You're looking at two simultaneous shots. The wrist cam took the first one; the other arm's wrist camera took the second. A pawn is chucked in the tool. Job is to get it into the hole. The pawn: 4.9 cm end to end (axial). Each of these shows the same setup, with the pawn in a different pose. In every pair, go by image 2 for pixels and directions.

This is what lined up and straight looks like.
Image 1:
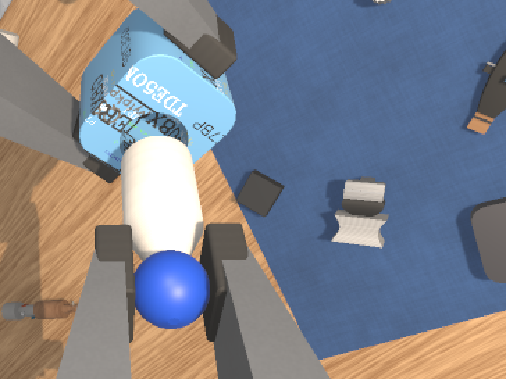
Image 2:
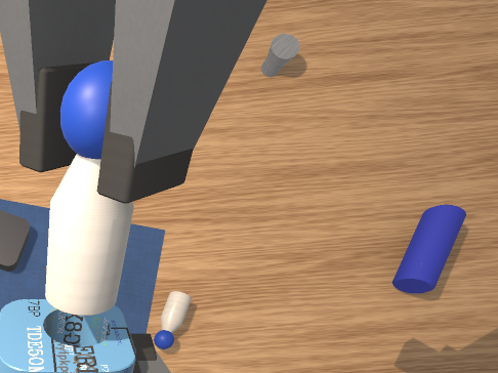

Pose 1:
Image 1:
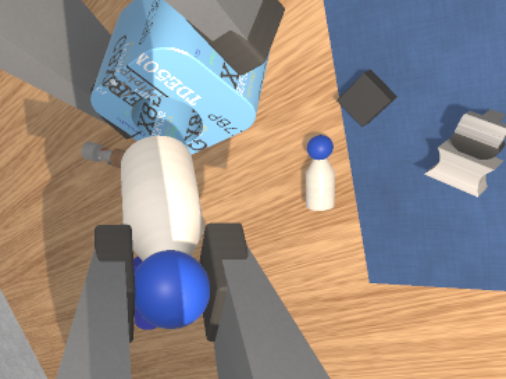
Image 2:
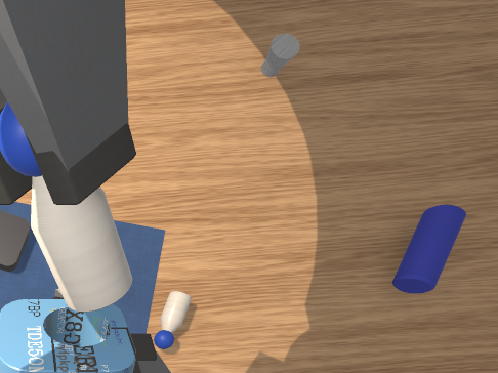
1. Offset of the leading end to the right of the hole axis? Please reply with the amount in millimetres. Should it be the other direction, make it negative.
4.5
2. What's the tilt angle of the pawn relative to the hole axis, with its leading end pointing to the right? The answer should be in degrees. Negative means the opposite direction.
25
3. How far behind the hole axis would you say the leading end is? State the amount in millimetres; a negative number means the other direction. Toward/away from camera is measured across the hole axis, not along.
4.8
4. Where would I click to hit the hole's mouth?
[76, 325]
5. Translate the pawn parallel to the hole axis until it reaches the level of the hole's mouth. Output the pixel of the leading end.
[94, 317]

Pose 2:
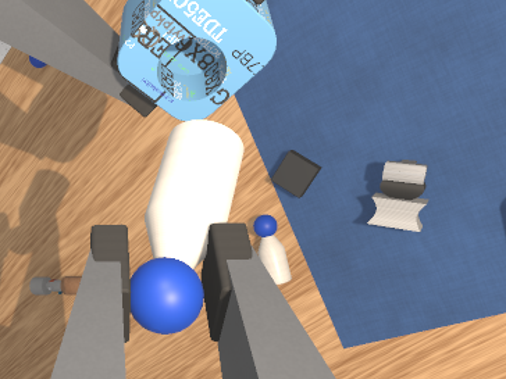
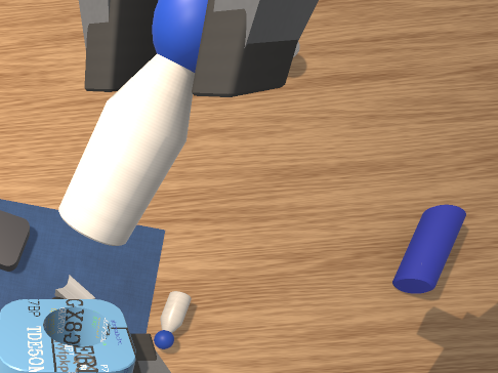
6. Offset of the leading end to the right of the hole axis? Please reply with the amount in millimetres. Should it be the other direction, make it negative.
0.7
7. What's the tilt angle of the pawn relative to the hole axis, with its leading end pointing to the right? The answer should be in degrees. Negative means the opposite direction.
-21
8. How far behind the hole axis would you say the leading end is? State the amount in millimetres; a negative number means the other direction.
5.6
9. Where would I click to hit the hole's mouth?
[76, 325]
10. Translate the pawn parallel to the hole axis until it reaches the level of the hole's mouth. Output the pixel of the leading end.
[80, 314]

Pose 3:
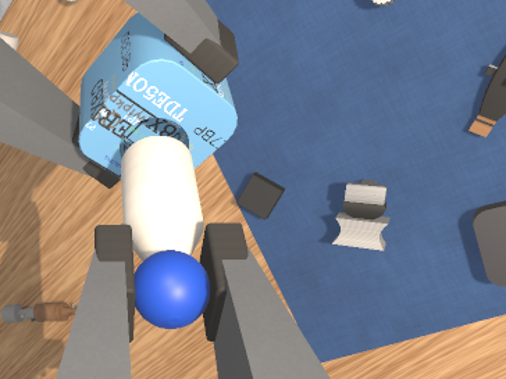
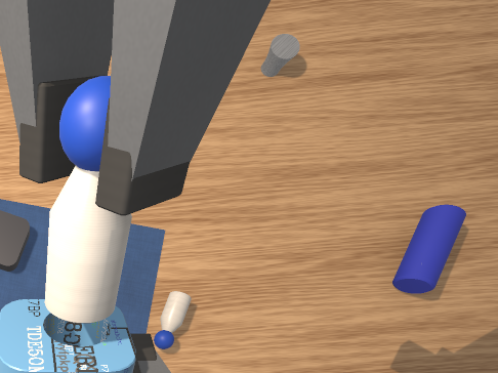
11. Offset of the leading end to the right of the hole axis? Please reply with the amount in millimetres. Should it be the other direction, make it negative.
0.0
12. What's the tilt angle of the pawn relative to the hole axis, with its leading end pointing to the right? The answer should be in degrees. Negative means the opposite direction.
0
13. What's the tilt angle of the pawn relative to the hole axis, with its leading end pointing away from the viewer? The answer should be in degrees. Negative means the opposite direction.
0
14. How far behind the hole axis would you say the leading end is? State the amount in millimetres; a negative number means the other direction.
0.0
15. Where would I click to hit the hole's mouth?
[76, 325]
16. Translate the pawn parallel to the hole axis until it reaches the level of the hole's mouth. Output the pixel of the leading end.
[76, 325]

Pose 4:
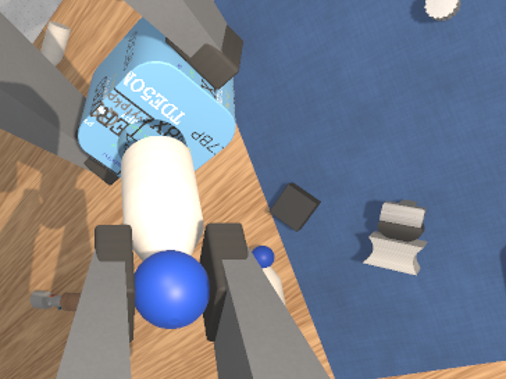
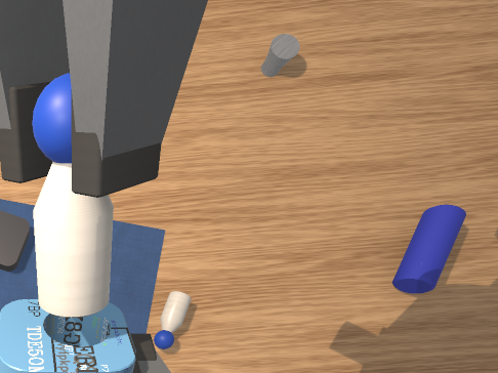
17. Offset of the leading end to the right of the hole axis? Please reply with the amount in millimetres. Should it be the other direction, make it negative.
-1.7
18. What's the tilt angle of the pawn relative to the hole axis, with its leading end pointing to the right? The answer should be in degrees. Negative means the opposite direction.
6
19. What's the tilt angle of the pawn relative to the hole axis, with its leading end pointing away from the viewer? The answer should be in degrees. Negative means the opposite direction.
-5
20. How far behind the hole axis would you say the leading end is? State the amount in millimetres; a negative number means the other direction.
0.6
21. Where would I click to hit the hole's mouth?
[76, 325]
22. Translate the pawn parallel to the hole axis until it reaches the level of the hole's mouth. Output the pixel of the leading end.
[70, 323]
